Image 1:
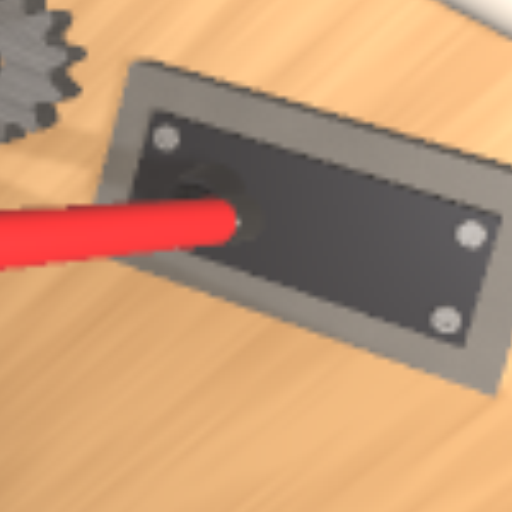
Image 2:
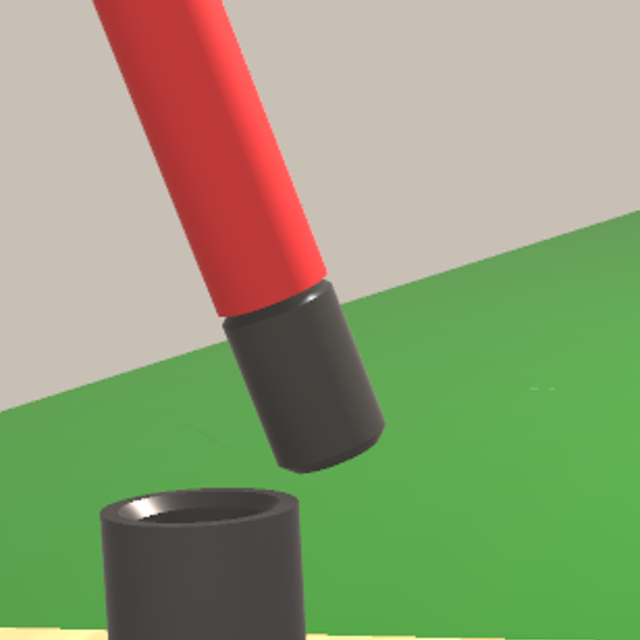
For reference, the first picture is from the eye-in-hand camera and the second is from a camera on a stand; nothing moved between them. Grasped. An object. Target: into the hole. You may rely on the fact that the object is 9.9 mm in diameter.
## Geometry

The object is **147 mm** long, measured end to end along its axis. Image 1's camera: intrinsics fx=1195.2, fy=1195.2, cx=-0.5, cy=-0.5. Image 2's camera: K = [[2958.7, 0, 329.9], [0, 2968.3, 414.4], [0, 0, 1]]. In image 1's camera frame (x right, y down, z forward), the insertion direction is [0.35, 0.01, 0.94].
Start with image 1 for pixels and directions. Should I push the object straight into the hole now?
Not yet. Tilt the object's rear end 17.6° to the right and 5.5° toward the bottom of the picture, pivoting on its leading end. Move the object 13.1 mm to the left. Then slide it straight in.
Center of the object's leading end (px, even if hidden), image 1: x=246, y=218
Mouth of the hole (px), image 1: x=190, y=212
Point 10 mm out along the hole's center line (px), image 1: x=181, y=220
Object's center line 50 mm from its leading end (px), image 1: x=127, y=228
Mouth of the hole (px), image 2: x=199, y=506
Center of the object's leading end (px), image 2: x=335, y=454
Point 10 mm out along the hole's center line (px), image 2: x=192, y=386
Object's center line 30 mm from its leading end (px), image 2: x=205, y=122
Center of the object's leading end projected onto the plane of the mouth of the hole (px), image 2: x=337, y=485
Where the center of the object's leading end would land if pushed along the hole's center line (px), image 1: x=248, y=216
